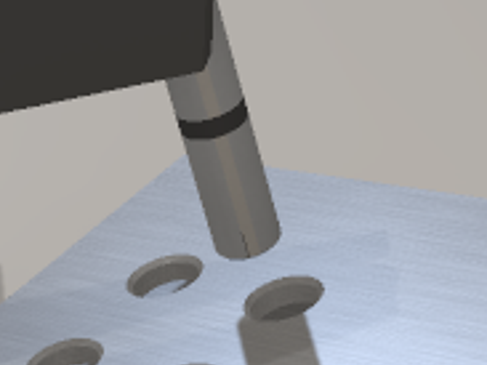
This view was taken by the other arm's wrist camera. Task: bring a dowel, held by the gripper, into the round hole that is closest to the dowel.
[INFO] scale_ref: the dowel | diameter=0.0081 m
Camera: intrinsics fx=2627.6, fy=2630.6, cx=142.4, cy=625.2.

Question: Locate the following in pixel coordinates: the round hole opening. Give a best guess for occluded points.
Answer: (283, 298)
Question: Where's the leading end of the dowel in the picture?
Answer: (248, 242)
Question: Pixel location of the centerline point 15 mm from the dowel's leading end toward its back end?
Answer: (217, 132)
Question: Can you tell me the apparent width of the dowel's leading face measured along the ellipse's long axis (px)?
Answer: 68
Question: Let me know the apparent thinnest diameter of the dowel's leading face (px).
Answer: 34
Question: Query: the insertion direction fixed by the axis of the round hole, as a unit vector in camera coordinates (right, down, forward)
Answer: [0.28, 0.77, 0.57]
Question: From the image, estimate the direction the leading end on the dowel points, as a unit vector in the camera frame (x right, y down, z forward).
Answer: [0.27, 0.76, 0.59]
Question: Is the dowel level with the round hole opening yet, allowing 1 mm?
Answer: No
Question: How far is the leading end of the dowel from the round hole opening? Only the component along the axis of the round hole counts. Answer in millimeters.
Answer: 6.4 mm
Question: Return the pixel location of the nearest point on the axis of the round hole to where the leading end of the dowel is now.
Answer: (270, 251)
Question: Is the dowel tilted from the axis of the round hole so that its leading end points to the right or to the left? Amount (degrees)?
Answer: 0°
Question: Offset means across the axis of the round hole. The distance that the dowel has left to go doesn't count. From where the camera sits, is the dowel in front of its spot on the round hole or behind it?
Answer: behind
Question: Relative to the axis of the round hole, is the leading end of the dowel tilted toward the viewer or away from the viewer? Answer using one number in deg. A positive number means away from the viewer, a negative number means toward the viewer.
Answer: 1
